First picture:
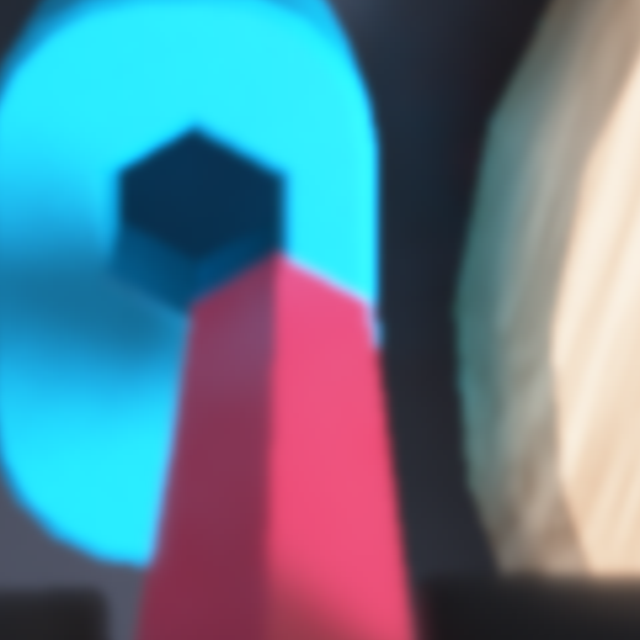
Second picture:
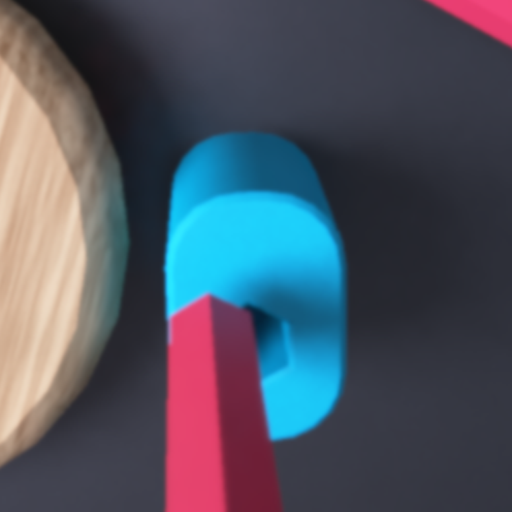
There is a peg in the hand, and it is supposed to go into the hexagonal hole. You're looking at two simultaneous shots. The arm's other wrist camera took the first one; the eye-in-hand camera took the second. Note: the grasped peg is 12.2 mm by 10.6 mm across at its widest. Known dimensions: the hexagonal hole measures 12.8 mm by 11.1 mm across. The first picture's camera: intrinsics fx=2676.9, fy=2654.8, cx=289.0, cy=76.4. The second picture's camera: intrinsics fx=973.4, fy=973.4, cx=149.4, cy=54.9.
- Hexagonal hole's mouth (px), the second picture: (250, 347)
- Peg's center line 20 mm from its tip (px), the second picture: (217, 419)
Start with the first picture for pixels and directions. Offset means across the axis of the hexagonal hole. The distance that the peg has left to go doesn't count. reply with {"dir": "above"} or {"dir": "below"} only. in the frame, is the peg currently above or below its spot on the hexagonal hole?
{"dir": "below"}
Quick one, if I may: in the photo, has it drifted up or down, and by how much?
Down, 6.1 mm
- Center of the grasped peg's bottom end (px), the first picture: (282, 352)
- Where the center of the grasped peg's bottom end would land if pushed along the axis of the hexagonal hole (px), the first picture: (279, 319)
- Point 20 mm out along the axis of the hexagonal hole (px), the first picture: (187, 295)
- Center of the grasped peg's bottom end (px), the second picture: (211, 335)
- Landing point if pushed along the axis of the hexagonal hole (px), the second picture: (210, 307)
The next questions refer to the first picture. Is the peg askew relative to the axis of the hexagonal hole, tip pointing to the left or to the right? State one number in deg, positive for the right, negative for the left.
1
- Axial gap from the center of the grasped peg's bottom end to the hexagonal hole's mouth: 8.7 mm
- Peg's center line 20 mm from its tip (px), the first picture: (280, 443)
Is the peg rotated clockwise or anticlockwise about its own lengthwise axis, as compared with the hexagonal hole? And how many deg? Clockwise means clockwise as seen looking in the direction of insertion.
1° anticlockwise
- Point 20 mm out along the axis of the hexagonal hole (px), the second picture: (258, 426)
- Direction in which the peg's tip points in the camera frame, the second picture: [0.03, -0.19, 0.98]
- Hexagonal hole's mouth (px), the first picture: (192, 225)
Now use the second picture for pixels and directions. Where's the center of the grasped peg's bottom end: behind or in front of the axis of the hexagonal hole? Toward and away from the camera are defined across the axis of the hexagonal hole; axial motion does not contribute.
In front
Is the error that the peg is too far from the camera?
No
